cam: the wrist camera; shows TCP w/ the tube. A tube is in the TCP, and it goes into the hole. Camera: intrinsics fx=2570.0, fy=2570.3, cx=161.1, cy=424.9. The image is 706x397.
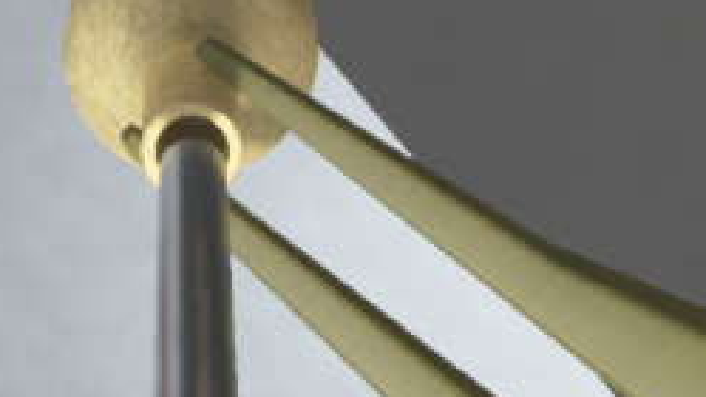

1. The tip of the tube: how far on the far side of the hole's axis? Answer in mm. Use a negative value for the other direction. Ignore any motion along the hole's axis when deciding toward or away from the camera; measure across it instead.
0
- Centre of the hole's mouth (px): (192, 152)
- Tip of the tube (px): (192, 171)
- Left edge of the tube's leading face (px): (158, 172)
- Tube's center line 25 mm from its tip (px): (193, 234)
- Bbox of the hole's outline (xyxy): [154, 115, 230, 188]
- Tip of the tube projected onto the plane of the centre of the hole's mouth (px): (192, 152)
